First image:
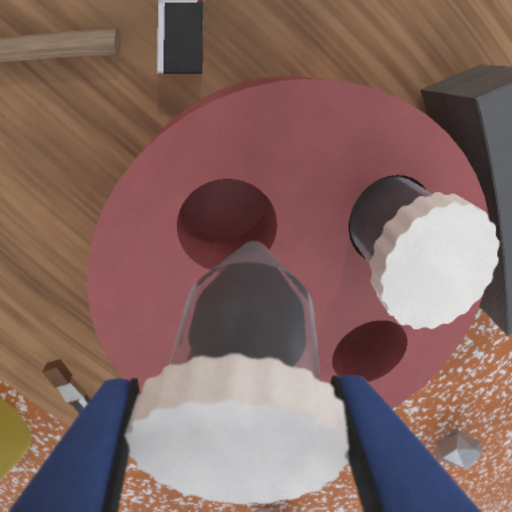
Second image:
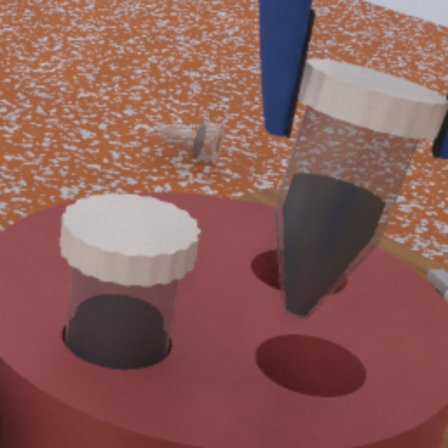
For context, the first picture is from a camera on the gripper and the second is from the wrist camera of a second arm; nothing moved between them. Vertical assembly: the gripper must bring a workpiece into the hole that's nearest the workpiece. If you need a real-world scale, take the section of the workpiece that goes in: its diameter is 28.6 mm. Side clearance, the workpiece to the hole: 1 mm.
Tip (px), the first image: (253,252)
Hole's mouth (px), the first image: (227,227)
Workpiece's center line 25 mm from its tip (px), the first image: (249,312)
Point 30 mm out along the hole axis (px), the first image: (230,274)
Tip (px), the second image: (295,313)
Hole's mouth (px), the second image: (310,364)
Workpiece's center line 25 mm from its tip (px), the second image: (326,226)
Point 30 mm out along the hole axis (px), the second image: (334,267)
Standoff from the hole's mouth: 14 mm
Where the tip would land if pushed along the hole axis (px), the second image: (285,357)
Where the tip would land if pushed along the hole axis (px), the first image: (249,232)

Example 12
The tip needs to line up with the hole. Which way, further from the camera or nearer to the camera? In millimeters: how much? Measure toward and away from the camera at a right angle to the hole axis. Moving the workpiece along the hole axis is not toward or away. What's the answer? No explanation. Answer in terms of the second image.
0 mm

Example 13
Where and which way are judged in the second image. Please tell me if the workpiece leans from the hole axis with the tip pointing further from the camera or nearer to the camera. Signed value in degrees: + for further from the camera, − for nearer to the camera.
-9

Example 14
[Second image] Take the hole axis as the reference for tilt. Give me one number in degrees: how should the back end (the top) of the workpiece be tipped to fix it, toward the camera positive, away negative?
+9°

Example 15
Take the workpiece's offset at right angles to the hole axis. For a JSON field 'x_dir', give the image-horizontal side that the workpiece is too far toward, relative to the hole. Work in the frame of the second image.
left

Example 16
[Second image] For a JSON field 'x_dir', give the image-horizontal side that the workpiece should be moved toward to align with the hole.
right

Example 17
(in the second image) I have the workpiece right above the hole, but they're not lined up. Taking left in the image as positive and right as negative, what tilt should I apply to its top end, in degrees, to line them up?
6°

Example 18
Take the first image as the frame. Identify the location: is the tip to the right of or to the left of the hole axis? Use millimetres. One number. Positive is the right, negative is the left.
7

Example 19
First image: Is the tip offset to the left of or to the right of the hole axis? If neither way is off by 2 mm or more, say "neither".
Right
